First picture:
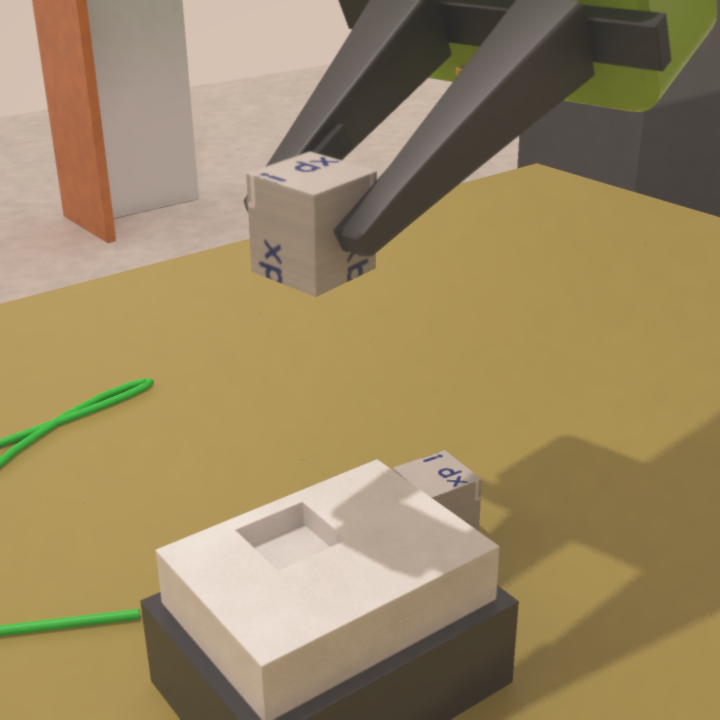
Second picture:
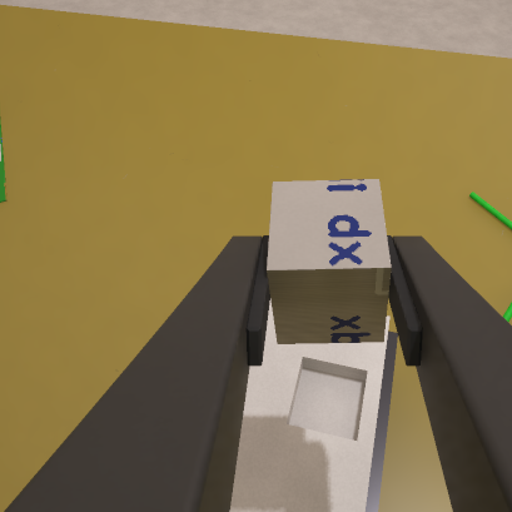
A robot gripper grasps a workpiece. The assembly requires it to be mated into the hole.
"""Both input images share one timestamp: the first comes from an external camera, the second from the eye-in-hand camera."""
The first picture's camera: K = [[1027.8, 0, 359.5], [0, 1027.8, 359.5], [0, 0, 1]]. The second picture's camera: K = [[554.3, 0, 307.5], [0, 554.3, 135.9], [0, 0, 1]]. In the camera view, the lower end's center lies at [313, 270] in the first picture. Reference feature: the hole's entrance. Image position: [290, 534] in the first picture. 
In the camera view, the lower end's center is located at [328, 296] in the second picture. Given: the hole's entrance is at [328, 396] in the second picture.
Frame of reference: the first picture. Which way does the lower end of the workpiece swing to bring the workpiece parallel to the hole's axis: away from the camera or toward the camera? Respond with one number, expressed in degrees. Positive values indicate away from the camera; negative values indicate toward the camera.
-2
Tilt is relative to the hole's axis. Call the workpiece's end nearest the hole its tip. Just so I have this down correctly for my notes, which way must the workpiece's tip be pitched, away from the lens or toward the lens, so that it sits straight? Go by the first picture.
Toward
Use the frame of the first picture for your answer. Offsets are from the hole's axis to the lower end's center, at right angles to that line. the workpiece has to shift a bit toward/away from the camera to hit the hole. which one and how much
toward, 6.3 mm
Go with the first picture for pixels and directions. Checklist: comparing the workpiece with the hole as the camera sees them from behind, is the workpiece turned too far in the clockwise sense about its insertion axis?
No
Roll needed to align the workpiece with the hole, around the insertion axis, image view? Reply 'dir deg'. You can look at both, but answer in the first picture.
cw 13
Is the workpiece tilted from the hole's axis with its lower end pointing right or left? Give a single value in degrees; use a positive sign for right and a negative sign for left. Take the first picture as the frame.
-1
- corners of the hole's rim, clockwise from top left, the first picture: [234, 529], [302, 501], [347, 539], [278, 570]
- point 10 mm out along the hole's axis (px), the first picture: [289, 506]
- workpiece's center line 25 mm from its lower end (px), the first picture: [312, 180]
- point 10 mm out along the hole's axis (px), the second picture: [329, 383]
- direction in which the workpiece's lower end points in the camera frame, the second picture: [0.04, 0.76, 0.65]
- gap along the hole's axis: 81.4 mm
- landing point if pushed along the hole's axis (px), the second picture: [322, 430]
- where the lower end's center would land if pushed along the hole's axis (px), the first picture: [321, 520]
